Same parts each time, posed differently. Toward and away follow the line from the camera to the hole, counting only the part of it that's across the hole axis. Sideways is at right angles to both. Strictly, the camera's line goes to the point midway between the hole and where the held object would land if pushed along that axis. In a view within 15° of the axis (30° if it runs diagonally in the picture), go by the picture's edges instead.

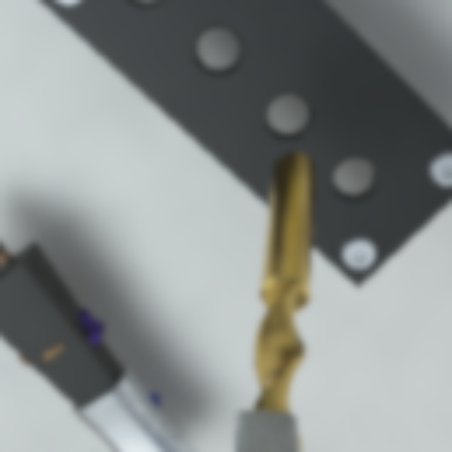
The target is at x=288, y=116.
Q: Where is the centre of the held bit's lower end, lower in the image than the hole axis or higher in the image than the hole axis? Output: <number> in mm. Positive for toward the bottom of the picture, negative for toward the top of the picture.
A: 4

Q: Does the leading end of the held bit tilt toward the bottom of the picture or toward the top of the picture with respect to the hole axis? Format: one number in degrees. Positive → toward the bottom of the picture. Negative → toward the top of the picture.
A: -12
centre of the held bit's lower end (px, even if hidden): x=294, y=169

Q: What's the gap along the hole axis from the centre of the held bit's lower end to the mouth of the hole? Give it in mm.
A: Hard to tell from nearly end-on: roughly 2 to 22 mm. A look from the side would settle it.

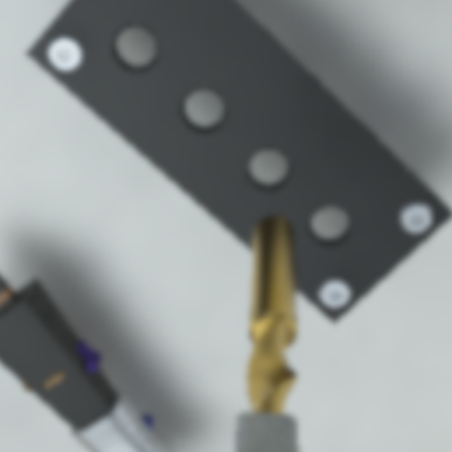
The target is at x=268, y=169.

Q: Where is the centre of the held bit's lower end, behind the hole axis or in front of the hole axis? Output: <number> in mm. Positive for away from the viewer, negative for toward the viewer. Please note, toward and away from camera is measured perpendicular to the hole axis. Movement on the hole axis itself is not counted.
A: 2

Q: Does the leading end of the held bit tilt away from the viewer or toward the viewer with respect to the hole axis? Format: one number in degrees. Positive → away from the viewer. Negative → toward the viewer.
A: -2
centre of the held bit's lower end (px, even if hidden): x=273, y=232
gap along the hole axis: 28 mm

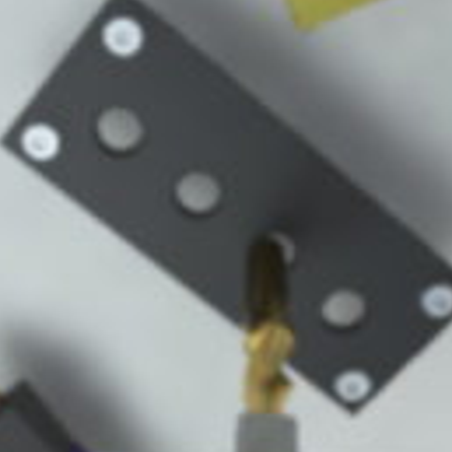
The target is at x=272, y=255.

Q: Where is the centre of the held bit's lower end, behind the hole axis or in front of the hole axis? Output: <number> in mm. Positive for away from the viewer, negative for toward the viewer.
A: -1

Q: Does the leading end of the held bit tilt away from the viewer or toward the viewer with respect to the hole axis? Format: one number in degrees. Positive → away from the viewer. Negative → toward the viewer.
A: 0
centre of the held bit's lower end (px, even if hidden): x=266, y=253
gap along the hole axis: 2 mm

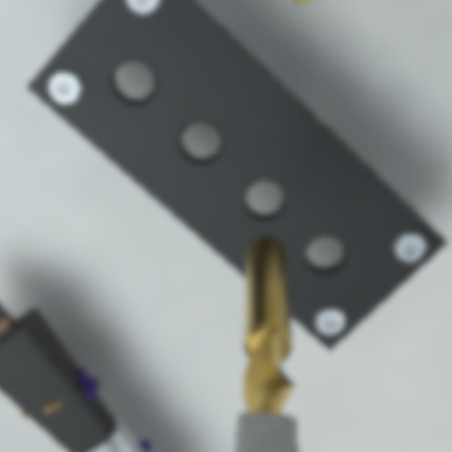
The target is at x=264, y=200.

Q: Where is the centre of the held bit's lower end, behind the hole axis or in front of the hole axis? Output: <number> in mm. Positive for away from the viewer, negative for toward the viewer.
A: 0

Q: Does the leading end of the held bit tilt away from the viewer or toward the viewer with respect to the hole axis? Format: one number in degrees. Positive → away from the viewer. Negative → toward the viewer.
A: 0
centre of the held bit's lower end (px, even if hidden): x=266, y=253
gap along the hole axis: 29 mm

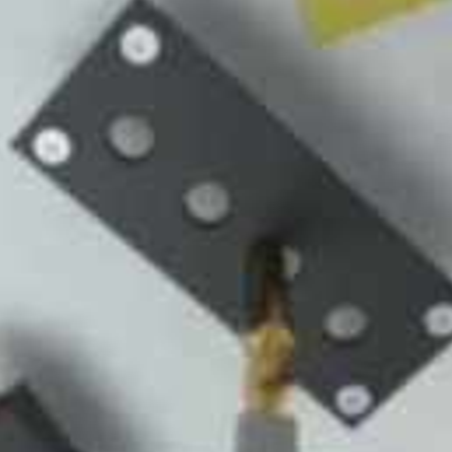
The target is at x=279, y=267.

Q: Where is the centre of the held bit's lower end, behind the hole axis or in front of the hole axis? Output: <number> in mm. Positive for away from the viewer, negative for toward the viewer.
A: -3

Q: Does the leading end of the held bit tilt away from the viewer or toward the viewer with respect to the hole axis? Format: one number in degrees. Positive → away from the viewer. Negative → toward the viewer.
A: 0
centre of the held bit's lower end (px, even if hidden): x=266, y=253
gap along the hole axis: 1 mm

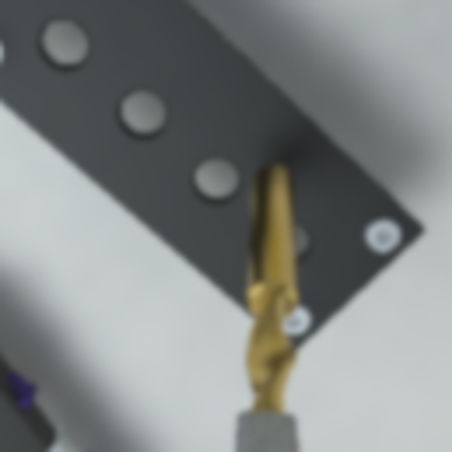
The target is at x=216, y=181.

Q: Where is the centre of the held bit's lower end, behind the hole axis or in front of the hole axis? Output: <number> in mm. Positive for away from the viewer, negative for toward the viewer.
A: -2

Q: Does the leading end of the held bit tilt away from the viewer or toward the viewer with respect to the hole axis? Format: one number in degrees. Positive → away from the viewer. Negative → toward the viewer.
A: -10
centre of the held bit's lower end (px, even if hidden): x=272, y=181
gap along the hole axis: 7 mm

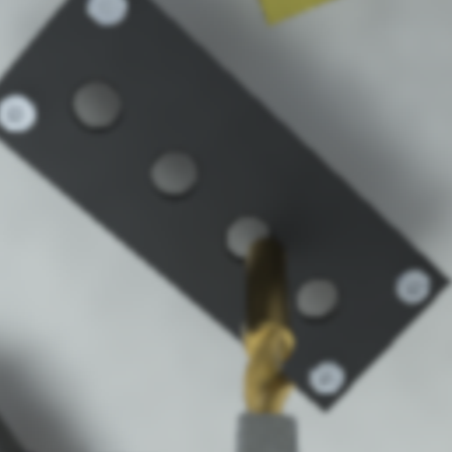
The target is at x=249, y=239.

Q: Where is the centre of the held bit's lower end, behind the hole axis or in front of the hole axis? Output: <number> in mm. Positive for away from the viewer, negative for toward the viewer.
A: 4

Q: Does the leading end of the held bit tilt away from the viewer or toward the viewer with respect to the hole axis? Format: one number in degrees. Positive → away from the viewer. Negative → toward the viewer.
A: -3
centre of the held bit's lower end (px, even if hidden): x=266, y=253
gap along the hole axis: 1 mm

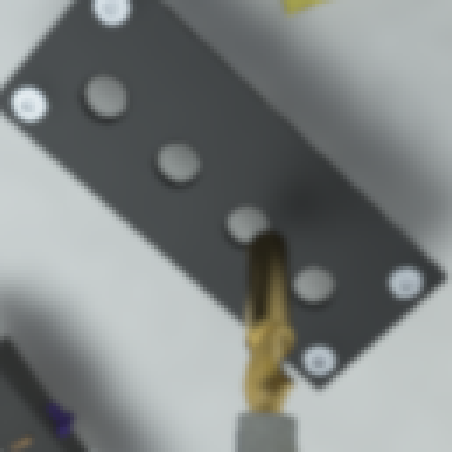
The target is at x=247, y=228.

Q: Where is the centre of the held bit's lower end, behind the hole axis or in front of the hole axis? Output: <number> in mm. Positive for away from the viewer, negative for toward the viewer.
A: -1

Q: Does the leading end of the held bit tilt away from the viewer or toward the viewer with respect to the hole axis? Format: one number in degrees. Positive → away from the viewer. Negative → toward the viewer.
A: -1
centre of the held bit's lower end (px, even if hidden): x=267, y=246
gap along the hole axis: 10 mm
